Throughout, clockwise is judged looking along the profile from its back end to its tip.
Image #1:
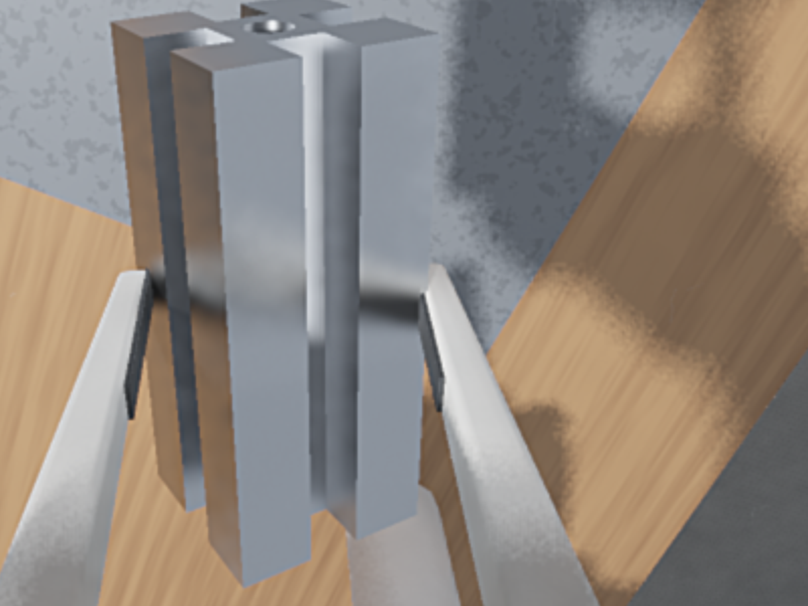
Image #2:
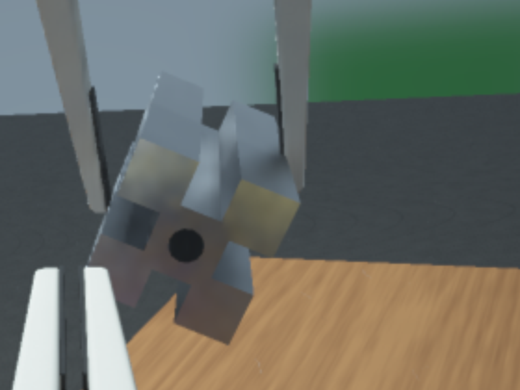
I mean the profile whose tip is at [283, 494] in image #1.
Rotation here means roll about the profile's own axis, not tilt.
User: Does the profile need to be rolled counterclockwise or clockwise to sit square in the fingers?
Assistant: clockwise
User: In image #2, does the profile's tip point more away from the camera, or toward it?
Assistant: toward
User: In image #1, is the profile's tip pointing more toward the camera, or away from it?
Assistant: away
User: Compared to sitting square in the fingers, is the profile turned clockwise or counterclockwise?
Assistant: counterclockwise
